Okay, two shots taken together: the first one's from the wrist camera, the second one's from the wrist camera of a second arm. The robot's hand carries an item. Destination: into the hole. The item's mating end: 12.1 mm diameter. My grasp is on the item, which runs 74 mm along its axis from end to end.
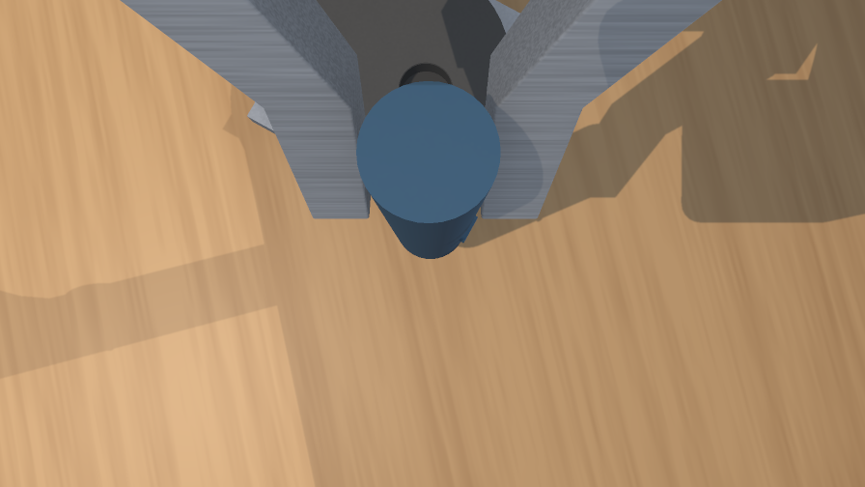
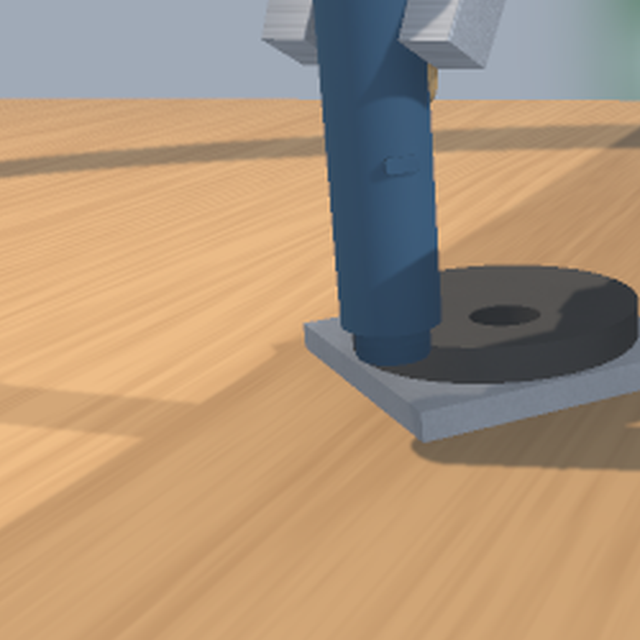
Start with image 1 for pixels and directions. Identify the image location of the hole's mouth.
(425, 88)

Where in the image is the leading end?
(430, 226)

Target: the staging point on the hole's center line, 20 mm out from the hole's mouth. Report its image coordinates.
(424, 56)

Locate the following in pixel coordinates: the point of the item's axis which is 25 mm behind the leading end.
(430, 212)

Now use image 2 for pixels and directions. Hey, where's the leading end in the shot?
(394, 353)

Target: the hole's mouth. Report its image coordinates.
(505, 314)

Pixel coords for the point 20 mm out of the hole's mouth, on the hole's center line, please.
(500, 208)

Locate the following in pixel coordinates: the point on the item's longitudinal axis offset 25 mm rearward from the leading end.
(383, 198)

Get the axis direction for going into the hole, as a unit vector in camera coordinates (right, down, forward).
[0.04, 0.94, 0.33]

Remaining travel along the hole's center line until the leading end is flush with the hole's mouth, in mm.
3.3 mm

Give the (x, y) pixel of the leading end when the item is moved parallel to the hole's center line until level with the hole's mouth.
(395, 373)

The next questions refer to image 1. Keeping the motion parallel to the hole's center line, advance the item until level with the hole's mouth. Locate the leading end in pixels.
(430, 228)

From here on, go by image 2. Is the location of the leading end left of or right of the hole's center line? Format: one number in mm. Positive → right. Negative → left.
-19.3

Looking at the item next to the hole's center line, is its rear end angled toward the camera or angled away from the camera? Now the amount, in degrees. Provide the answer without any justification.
0°

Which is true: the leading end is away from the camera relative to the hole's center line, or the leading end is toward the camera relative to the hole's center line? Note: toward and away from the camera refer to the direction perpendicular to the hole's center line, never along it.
toward

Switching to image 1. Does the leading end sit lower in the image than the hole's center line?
yes

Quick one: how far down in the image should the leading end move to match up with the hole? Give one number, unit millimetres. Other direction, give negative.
-34.6
